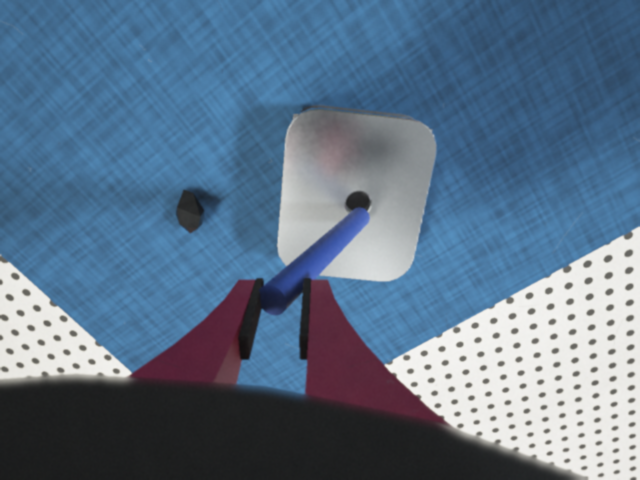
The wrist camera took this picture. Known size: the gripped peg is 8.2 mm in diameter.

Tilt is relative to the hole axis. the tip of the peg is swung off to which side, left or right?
right
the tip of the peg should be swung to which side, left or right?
left
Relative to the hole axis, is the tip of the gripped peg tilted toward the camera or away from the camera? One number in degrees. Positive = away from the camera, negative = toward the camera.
9
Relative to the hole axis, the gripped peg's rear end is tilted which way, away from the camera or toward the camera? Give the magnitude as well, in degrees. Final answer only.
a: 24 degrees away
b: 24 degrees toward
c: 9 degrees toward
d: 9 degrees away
c
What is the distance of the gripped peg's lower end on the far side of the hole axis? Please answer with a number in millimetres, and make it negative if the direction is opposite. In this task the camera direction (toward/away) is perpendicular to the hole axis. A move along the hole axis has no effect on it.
3.6
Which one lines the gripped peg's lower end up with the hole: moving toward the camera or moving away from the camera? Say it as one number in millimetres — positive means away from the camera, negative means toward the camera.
-3.6
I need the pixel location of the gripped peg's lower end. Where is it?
(360, 217)
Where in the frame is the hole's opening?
(358, 203)
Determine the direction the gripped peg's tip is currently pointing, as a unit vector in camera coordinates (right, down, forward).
[0.37, -0.32, 0.87]
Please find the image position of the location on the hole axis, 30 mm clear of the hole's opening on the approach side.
(365, 230)
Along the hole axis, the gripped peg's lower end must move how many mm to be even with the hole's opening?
6.4 mm
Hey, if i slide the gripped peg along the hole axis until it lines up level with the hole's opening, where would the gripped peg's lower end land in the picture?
(358, 212)
